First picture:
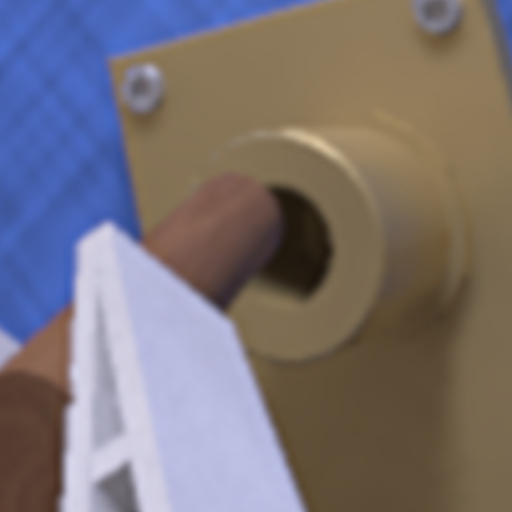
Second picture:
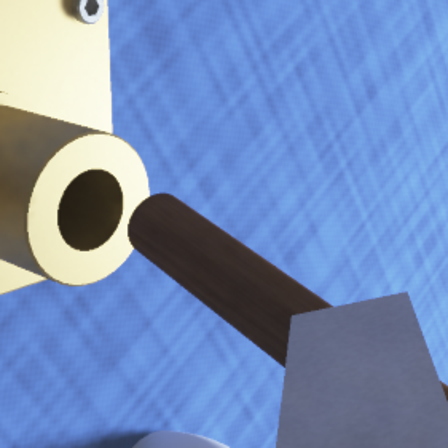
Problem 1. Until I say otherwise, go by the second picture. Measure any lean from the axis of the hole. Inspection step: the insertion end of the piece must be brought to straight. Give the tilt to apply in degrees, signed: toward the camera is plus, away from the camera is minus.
6.9°
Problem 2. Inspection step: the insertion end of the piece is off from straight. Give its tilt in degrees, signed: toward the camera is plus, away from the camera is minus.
-6.9°
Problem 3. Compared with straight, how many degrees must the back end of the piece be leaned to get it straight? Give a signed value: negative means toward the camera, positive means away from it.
+6.9°
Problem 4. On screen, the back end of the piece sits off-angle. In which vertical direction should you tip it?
Up
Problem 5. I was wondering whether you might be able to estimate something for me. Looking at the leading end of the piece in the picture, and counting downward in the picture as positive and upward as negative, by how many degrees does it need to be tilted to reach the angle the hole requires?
+11.7°
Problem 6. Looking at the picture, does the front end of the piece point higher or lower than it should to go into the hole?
higher
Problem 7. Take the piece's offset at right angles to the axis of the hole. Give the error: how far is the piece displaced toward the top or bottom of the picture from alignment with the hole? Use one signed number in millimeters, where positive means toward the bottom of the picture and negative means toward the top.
-1.1 mm
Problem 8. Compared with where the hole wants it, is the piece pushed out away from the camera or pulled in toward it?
Pushed out
